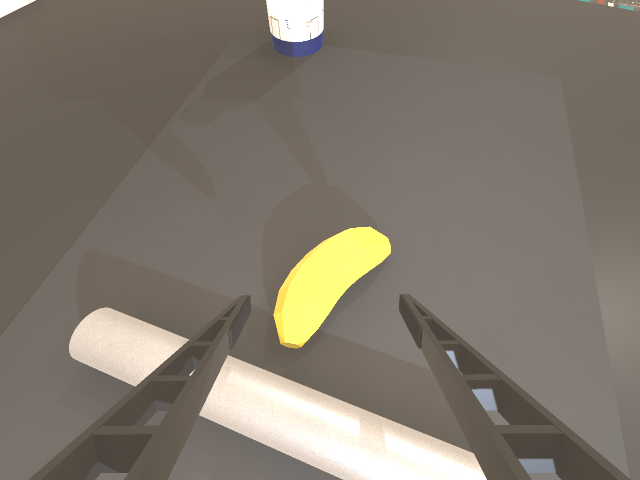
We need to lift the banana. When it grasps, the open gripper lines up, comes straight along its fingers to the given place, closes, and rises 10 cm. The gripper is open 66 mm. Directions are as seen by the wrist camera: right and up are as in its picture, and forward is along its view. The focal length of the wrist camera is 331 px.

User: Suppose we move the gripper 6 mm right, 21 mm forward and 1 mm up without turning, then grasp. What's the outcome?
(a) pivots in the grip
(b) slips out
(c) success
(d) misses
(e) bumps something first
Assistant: d

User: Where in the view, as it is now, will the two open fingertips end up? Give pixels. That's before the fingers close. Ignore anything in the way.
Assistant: (271, 294) and (400, 293)

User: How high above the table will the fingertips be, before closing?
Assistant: 32 mm

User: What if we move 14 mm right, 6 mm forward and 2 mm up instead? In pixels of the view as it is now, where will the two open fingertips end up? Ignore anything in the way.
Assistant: (284, 296) and (426, 295)

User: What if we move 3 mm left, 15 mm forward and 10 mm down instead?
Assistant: (250, 317) and (385, 317)

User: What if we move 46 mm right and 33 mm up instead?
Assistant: (353, 228) and (502, 227)

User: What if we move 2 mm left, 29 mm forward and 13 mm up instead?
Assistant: (258, 268) and (381, 267)
